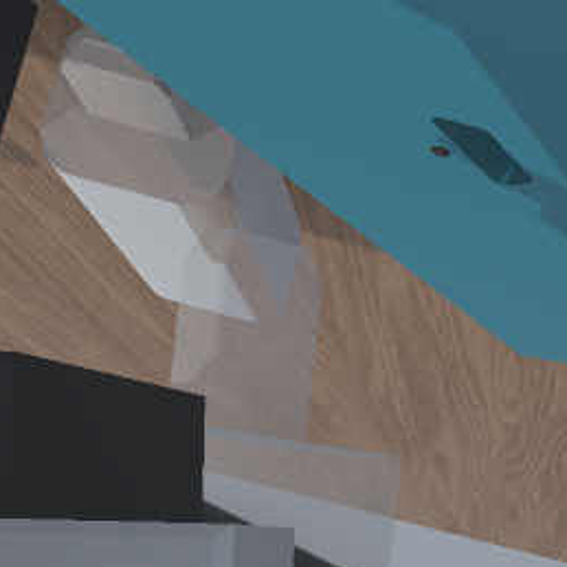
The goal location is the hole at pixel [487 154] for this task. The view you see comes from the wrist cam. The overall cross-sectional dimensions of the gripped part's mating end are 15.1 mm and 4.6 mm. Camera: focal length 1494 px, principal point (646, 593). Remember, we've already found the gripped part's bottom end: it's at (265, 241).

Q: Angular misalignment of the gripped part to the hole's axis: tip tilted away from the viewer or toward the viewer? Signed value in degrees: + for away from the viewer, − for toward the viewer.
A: -5
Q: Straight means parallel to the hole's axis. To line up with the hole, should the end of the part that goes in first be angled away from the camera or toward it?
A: away
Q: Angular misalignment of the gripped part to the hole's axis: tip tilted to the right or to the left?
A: left
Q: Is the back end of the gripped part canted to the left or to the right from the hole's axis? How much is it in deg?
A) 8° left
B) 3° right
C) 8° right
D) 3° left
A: C
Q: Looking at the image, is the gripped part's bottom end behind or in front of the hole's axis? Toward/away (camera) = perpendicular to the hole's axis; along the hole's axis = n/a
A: in front
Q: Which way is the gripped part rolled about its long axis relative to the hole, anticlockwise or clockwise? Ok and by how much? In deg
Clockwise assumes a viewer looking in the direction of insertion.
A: anticlockwise, 17°
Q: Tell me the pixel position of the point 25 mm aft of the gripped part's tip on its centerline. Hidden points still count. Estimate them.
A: (237, 494)
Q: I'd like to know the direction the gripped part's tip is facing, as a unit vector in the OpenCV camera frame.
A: [0.12, -0.99, -0.04]
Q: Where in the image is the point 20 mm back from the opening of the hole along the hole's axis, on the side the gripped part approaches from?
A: (440, 335)
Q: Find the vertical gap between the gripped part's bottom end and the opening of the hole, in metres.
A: 0.0169 m
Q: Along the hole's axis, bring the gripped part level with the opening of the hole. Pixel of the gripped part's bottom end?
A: (309, 79)
